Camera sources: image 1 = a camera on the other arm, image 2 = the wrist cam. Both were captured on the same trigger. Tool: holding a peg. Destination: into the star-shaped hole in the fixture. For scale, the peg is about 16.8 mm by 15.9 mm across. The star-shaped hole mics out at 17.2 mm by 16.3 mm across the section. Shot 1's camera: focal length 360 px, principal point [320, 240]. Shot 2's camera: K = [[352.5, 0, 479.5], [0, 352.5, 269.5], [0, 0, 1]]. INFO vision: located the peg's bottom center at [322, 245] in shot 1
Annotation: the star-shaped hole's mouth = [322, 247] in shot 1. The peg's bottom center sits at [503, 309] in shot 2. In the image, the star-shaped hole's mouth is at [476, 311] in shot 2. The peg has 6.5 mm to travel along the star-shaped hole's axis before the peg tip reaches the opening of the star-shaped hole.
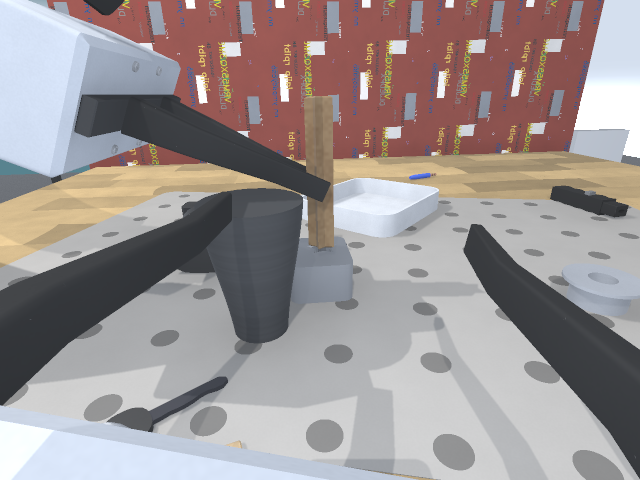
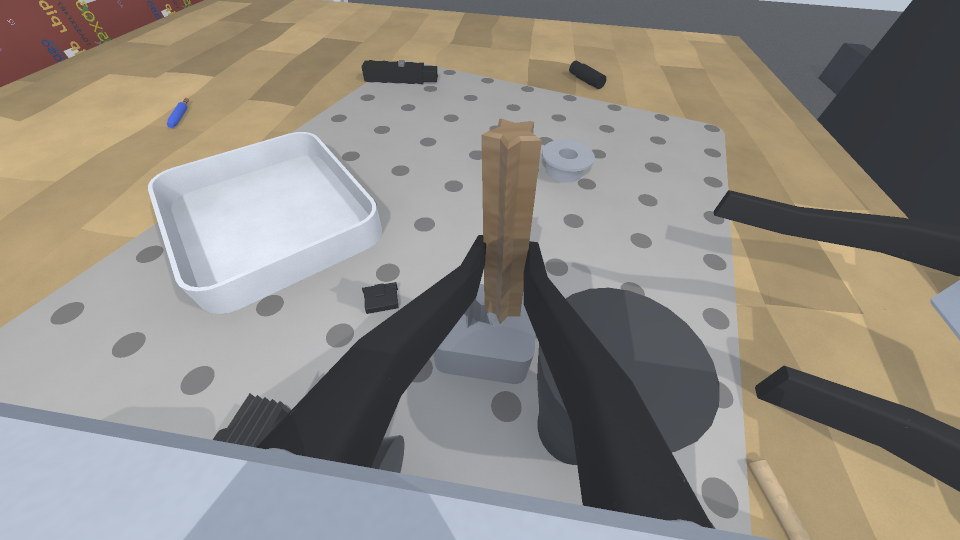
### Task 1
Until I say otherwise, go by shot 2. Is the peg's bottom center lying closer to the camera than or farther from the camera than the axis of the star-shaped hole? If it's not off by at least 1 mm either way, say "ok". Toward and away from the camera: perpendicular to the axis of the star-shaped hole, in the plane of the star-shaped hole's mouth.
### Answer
Closer

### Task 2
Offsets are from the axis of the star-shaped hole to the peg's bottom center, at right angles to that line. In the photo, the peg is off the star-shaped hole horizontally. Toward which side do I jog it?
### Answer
The left side

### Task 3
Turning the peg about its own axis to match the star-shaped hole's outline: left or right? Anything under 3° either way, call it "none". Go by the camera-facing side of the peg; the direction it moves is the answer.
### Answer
Left

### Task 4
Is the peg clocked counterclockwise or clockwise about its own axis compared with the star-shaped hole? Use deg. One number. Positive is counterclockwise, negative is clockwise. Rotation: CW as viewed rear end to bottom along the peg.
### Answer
14.1
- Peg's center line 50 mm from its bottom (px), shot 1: [320, 166]
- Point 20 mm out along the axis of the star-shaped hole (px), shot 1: [322, 219]
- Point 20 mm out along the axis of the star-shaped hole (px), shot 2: [478, 286]
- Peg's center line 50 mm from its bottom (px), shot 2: [507, 232]
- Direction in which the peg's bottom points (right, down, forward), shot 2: [0.02, 0.64, 0.76]
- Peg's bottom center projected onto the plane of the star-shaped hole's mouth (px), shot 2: [502, 316]
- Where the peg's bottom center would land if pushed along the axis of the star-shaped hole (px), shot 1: [322, 254]

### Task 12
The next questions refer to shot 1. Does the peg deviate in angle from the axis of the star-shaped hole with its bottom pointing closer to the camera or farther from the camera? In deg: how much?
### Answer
Closer, 3.1°

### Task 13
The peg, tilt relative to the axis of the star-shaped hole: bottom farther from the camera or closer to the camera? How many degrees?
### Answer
Closer, 3.1°
